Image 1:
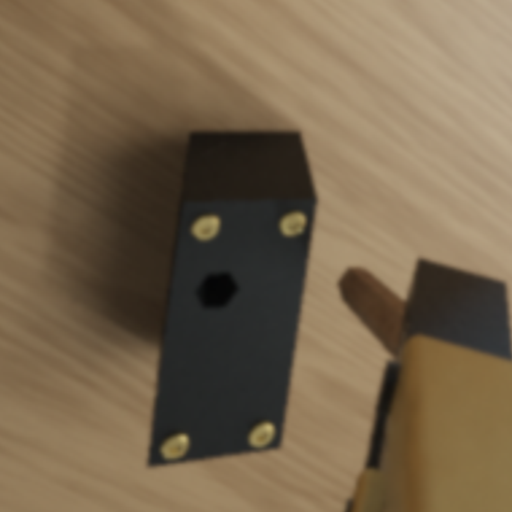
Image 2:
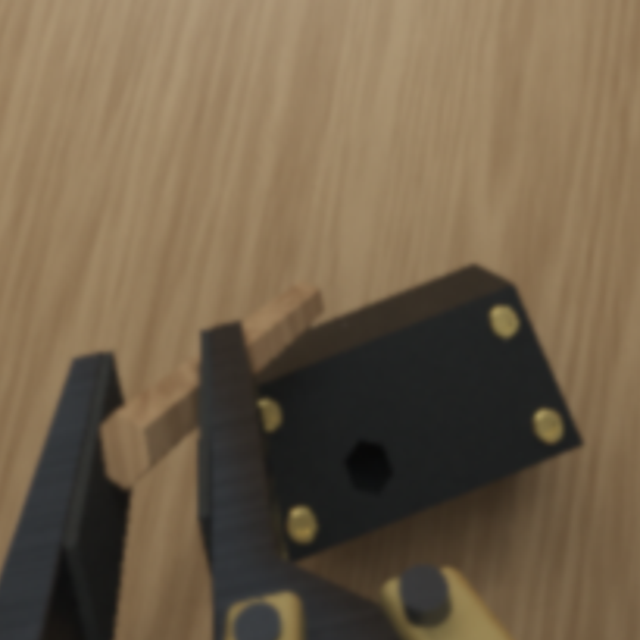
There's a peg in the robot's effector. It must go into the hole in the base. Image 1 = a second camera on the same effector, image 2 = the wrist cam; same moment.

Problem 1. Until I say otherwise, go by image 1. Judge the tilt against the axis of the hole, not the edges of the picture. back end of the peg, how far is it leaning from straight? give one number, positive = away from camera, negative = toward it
-20°

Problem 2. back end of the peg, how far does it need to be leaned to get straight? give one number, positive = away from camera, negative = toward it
+20°

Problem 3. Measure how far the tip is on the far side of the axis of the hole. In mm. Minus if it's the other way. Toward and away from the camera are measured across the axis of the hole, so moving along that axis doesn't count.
7.4

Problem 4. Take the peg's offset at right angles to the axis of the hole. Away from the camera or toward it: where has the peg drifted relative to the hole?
Away from it

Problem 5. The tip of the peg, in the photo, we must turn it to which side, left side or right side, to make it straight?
right

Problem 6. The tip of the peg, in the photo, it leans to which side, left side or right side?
left

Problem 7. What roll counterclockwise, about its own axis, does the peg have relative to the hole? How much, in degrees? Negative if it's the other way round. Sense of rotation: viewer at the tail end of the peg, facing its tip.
-8

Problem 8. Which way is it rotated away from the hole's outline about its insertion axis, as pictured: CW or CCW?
CW
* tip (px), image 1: (353, 284)
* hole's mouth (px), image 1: (216, 290)
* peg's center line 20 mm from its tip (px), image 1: (375, 305)
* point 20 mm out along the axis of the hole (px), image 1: (216, 351)
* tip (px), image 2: (306, 302)
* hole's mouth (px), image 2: (368, 467)
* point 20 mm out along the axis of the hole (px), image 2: (380, 505)
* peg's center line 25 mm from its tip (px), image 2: (263, 336)
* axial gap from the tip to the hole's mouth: 2.6 mm
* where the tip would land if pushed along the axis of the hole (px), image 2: (305, 300)
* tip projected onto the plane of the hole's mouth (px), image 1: (352, 277)
